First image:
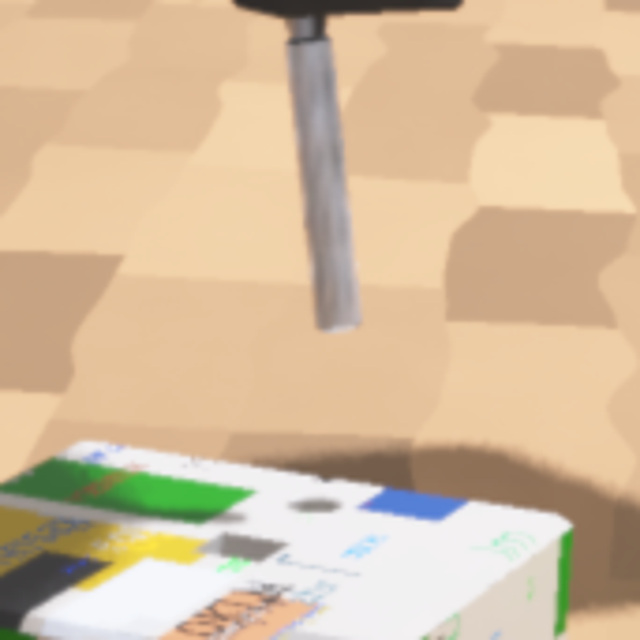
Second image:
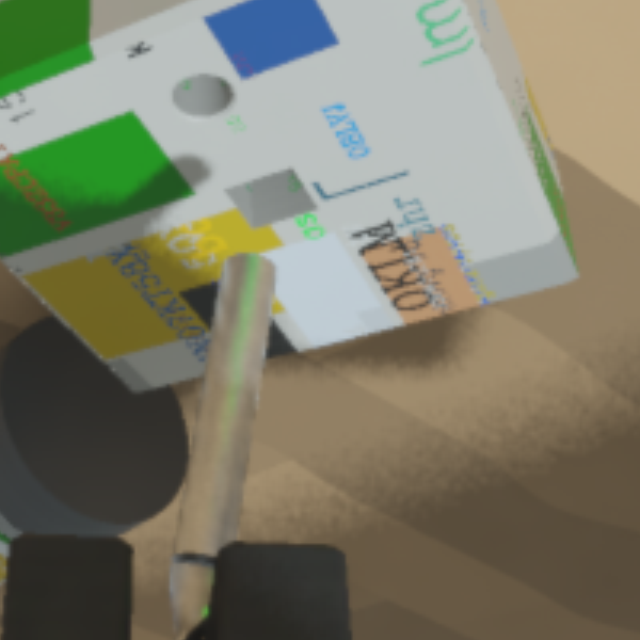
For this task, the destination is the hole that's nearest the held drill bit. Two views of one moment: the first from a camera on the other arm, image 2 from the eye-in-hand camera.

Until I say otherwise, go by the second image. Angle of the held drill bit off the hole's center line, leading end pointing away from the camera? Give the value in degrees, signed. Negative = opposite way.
-2
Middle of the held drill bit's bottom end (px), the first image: [339, 328]
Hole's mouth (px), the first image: [312, 504]
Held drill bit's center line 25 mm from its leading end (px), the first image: [308, 46]
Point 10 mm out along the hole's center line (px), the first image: [315, 398]
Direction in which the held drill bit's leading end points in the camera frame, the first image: [0.10, 0.96, 0.26]
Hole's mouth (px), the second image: [202, 98]
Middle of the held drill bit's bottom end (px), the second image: [250, 264]
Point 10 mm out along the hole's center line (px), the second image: [203, 188]
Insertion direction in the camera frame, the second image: [0.06, -0.85, 0.52]
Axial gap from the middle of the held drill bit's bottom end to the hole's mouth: 17.3 mm
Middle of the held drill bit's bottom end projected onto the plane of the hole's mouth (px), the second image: [245, 102]
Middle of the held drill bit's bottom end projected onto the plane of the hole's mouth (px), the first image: [332, 514]
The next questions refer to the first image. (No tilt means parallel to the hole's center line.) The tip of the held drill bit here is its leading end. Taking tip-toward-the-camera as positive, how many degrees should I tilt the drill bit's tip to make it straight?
-5 degrees
